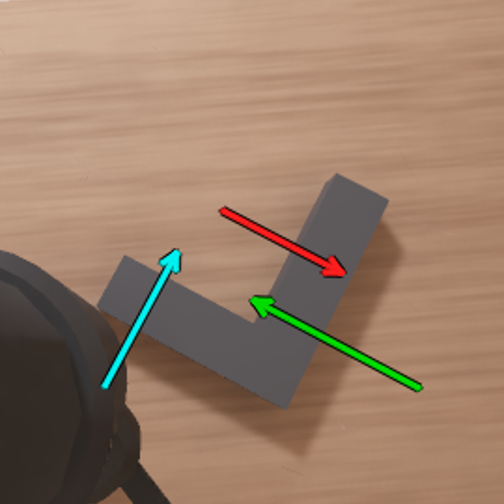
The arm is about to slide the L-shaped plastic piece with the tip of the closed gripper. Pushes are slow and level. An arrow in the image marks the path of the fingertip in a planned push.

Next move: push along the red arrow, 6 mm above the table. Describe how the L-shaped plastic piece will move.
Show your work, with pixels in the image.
The push goes from (223, 210) to (341, 272).
In the image, it goes mostly right.
The center of mass is at (256, 300).
The push's line passes above the center of mass.
Pushing right, above the center of mass, turns it clockwise.
Answer: It slides, and turns clockwise by about 30° (seen from above).
